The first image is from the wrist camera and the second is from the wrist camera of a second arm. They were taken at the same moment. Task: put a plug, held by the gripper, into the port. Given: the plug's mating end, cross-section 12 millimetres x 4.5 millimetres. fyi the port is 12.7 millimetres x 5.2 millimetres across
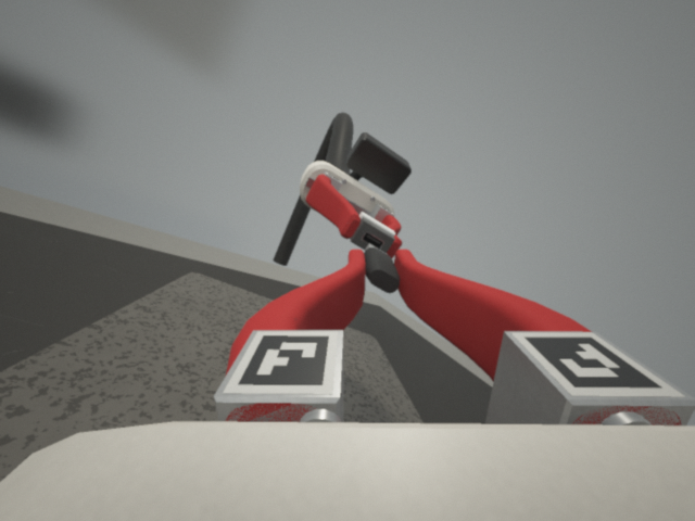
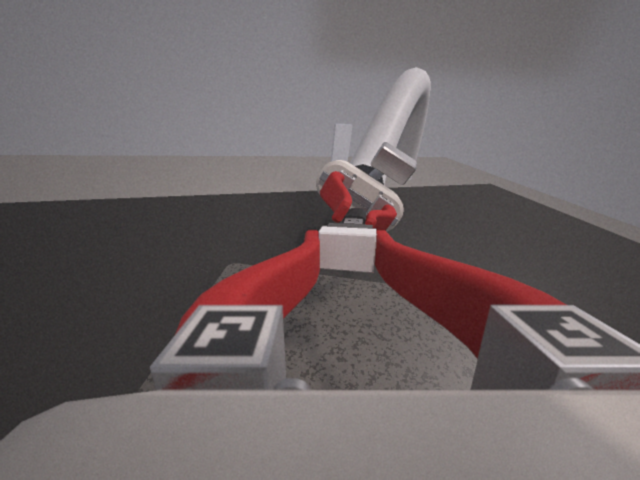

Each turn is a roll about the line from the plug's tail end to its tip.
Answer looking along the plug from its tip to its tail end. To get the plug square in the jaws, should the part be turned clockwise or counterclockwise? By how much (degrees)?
31° clockwise

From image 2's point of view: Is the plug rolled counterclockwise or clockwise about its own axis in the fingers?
Counterclockwise

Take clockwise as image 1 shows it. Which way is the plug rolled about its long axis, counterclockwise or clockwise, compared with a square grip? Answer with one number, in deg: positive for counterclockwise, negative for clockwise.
-31

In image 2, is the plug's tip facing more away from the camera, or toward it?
Toward
